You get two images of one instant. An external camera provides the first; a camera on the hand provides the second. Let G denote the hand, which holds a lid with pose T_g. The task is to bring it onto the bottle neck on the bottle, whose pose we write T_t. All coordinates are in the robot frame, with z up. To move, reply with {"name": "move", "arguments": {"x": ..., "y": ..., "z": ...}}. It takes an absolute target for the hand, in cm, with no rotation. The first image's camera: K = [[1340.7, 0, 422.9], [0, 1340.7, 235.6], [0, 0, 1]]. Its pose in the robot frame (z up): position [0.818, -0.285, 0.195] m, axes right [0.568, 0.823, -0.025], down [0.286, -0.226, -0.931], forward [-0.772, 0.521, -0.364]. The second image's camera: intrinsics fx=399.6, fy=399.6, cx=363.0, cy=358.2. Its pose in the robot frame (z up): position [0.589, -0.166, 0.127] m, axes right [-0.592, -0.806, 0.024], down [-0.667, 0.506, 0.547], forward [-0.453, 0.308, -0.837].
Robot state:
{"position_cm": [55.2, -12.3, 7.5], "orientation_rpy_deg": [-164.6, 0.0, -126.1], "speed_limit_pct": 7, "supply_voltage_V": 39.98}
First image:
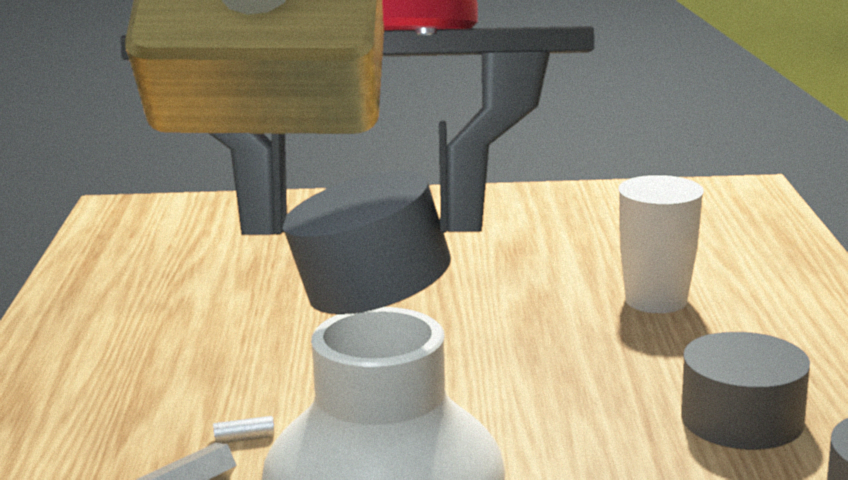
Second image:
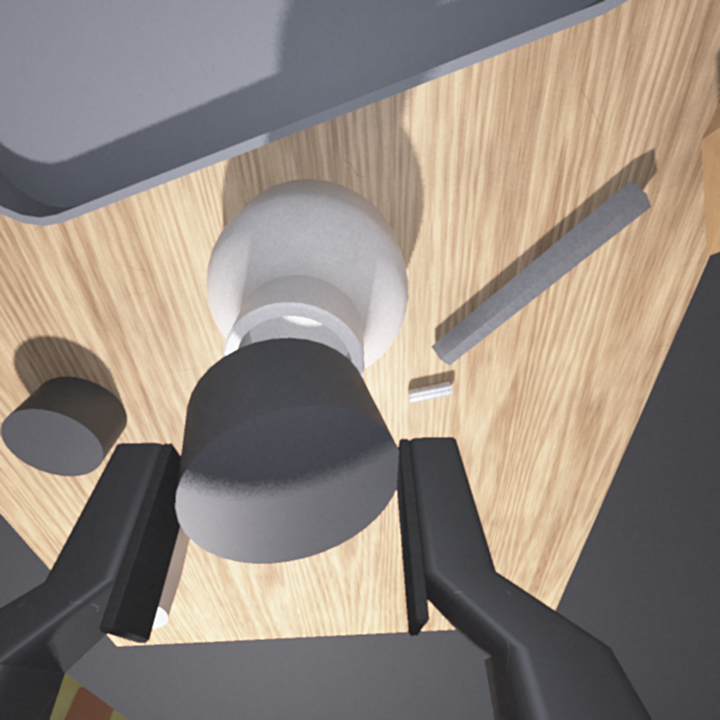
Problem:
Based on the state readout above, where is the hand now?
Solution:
[55.2, -12.3, 7.5]
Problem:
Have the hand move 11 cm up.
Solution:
{"name": "move", "arguments": {"x": 55.2, "y": -12.3, "z": 18.5}}
